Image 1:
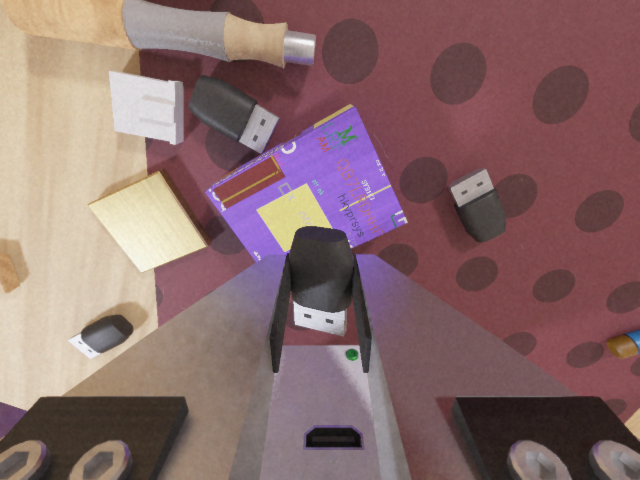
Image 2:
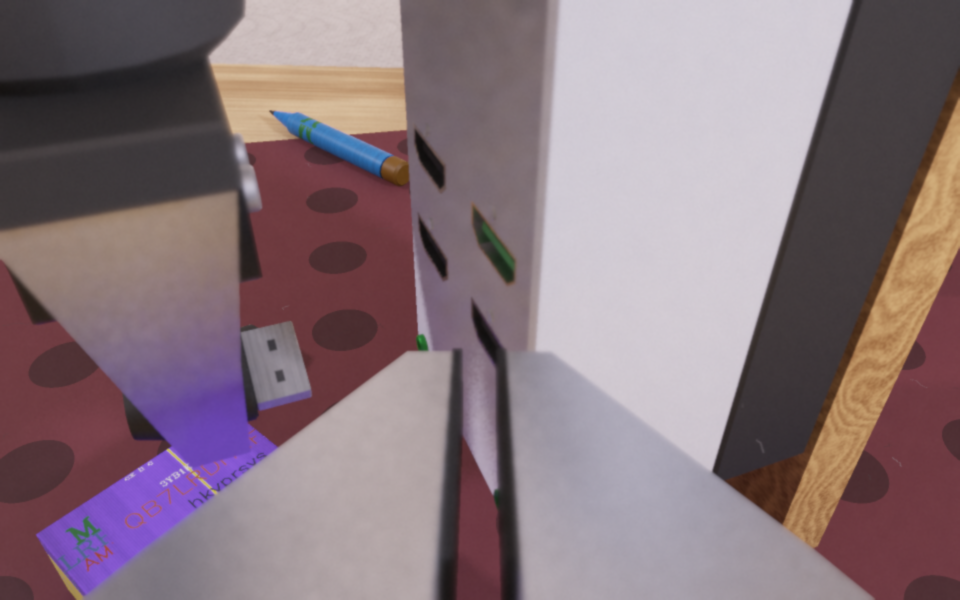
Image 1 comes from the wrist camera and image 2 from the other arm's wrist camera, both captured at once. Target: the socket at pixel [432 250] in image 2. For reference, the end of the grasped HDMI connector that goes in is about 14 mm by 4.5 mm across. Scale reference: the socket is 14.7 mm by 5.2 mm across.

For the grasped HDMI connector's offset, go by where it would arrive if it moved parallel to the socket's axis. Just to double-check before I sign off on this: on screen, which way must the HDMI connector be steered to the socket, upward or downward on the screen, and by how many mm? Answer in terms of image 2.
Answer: Upward, 13.6 mm

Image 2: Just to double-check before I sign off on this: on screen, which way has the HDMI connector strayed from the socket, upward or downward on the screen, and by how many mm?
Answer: Downward, 13.6 mm

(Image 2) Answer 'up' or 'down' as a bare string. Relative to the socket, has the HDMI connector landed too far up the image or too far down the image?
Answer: down

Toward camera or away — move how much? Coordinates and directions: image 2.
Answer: 6.6 mm toward the camera.
